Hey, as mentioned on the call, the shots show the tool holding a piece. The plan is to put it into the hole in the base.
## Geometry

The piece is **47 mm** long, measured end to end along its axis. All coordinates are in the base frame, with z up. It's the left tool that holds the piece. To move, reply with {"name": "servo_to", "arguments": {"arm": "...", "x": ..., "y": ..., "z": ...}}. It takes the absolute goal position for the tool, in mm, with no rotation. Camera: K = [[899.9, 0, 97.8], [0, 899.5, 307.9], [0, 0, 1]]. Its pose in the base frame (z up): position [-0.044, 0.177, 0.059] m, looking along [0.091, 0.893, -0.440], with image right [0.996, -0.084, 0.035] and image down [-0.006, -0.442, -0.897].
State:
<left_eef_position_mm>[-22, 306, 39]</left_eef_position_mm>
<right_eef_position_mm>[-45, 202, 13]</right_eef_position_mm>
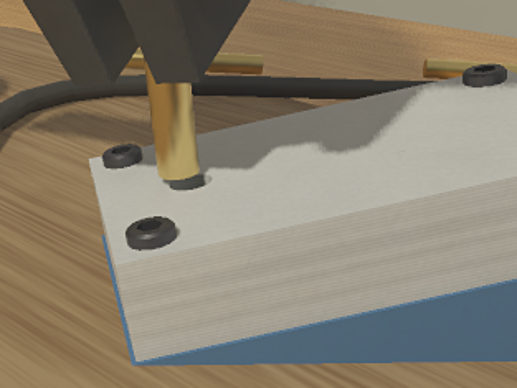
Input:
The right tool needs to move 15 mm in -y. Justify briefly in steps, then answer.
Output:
Now at [-45, 202, 13]
Move by [0, -15, 0]
x: -45 + 0 = -45
y: 202 - 15 = 187
z: 13 + 0 = 13
=> {"name": "servo_to", "arguments": {"arm": "right", "x": -45, "y": 187, "z": 13}}
